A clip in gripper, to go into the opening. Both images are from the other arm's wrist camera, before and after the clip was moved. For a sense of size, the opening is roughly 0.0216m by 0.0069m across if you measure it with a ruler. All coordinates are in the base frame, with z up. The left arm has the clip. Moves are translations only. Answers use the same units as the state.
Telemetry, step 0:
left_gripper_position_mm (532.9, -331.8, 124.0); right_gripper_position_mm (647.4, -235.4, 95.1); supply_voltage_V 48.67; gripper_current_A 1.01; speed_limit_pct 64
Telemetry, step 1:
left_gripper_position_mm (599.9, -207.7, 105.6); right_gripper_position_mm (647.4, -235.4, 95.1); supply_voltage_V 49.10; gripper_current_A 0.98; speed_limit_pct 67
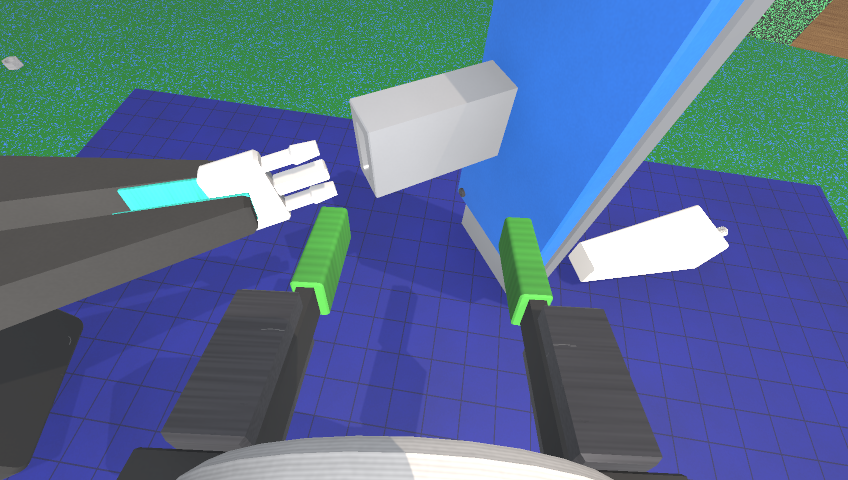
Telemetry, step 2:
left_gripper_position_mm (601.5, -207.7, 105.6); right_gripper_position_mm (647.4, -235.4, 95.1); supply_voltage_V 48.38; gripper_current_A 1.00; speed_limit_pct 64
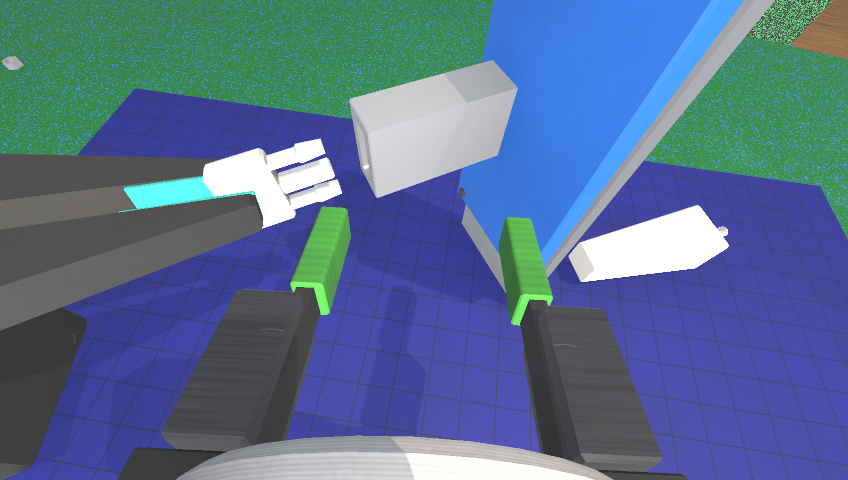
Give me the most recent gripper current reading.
1.00 A

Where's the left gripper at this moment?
(601.5, -207.7, 105.6)
